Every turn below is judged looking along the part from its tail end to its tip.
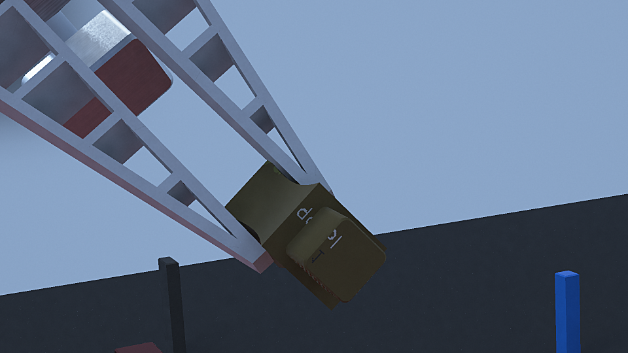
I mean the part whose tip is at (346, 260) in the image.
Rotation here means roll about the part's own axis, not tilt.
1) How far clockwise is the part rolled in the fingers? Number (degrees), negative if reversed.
5

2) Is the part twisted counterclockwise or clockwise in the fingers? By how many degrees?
clockwise, 5 degrees
